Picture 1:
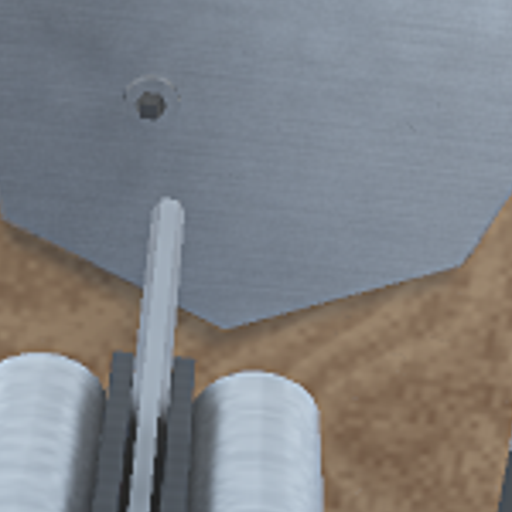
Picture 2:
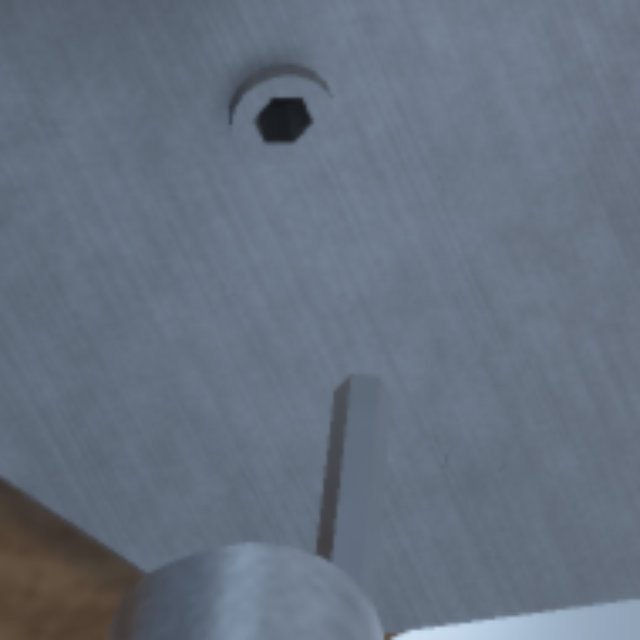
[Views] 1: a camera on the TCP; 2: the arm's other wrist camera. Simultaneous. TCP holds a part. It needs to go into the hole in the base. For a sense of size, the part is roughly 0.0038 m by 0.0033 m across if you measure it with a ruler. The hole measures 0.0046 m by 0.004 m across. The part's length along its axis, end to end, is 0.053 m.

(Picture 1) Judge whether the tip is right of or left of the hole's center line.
Right
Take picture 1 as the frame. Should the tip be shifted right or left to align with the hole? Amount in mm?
Left, 2 mm
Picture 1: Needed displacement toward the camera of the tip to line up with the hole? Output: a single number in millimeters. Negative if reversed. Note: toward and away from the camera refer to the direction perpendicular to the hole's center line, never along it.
0
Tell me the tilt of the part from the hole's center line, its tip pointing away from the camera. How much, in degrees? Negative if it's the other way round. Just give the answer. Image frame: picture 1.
-13
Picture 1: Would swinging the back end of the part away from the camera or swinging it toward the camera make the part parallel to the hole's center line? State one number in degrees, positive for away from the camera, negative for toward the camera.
-13
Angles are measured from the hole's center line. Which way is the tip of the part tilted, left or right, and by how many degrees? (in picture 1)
Right, 5 degrees
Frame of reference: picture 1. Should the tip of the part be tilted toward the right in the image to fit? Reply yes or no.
no
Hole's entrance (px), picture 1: (150, 106)
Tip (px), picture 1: (168, 208)
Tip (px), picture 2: (363, 391)
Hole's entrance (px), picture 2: (283, 120)
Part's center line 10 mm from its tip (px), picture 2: (351, 511)
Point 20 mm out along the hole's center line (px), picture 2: (325, 293)
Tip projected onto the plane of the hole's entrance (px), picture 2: (299, 138)
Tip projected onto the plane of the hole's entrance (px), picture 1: (166, 103)
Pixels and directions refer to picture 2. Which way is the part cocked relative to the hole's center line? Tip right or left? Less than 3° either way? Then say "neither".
Right
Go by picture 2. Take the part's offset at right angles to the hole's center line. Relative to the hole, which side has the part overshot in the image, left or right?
Right
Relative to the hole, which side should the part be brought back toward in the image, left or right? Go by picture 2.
Left
